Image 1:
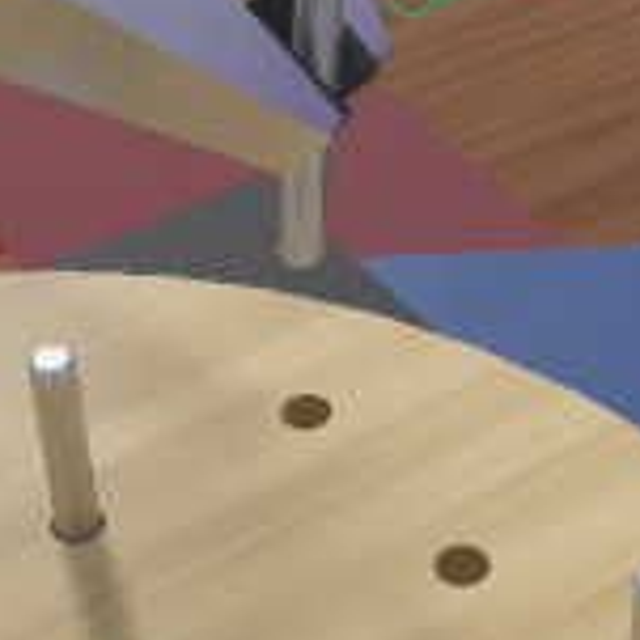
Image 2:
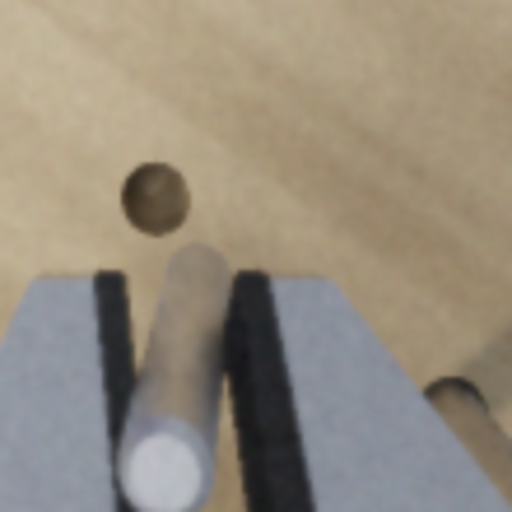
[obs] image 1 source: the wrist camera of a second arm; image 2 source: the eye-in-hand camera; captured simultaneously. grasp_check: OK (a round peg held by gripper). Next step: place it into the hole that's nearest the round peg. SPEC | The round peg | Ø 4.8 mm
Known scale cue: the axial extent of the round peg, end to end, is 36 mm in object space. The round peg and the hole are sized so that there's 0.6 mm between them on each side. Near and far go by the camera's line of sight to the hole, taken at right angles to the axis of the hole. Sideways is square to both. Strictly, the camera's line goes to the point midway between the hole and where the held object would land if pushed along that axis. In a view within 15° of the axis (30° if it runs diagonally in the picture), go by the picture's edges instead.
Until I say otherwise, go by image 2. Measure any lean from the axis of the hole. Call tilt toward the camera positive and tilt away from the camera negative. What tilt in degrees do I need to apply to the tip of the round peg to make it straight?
+8°

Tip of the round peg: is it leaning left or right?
Right.
